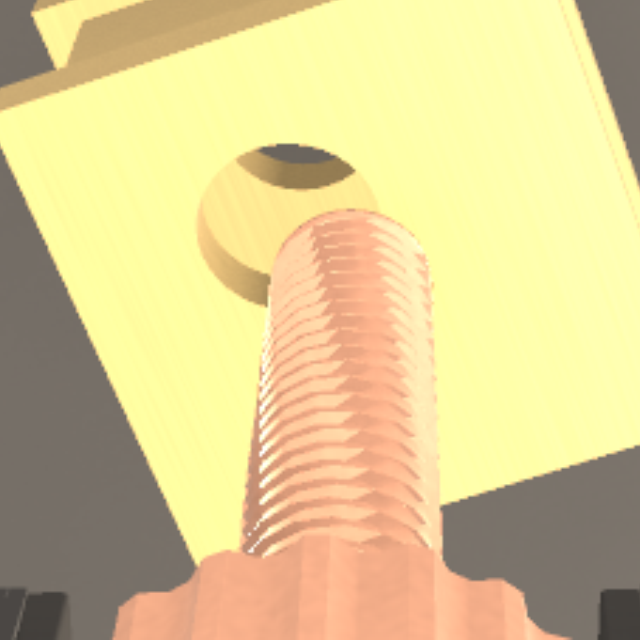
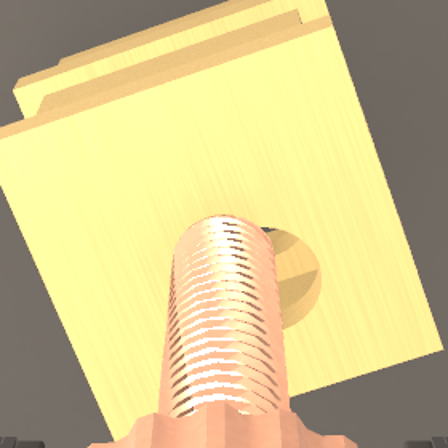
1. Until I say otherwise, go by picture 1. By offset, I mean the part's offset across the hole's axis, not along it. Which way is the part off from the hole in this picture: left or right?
right

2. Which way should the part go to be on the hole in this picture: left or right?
left

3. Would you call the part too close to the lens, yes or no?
No

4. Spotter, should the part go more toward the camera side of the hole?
Yes
